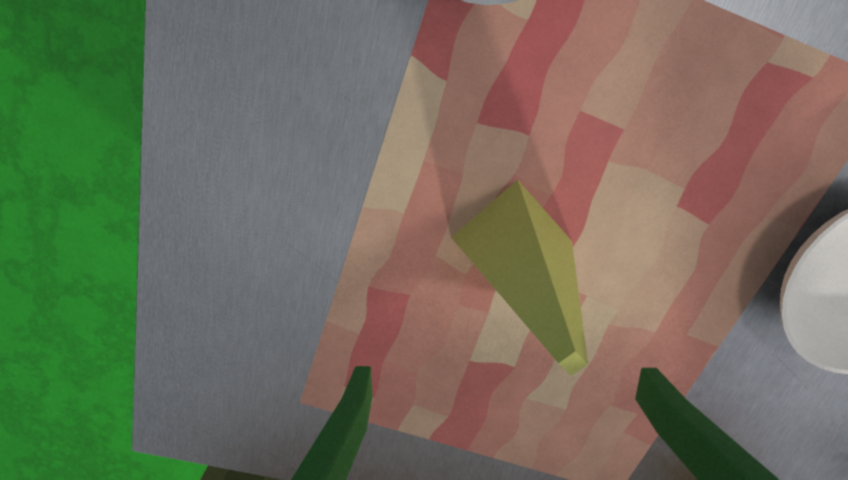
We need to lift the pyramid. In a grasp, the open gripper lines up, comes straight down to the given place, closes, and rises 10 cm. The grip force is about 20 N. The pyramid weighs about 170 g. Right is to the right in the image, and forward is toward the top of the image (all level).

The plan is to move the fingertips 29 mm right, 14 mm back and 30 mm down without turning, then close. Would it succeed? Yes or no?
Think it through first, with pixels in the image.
Open fingertips: [445, 365] and [669, 366]
Their height above the table: 118 mm
Way in: clear.
The fingers overlap it by 5 mm from their tips.
They only catch its edge, so the first finger pushes it aside.
Answer: No
